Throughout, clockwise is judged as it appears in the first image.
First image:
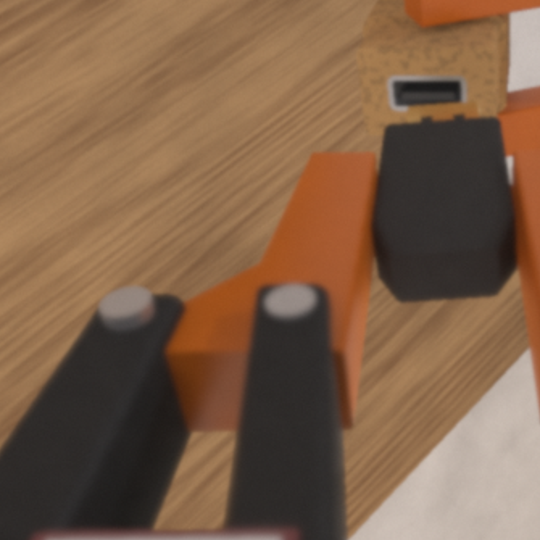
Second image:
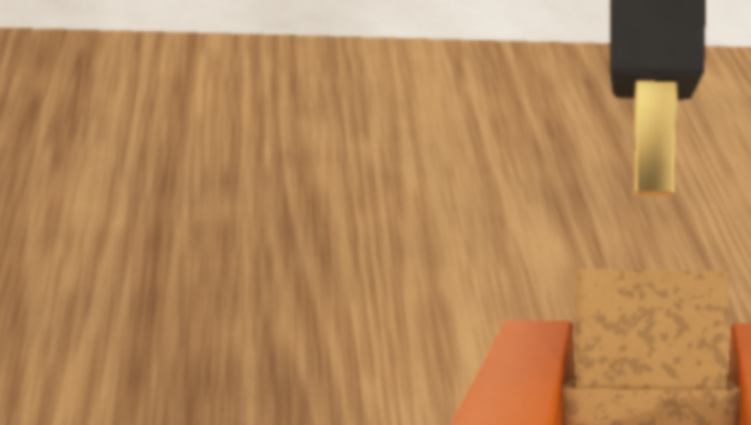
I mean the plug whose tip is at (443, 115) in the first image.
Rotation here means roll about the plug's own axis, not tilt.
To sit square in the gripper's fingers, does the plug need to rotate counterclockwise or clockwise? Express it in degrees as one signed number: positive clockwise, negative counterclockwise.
4
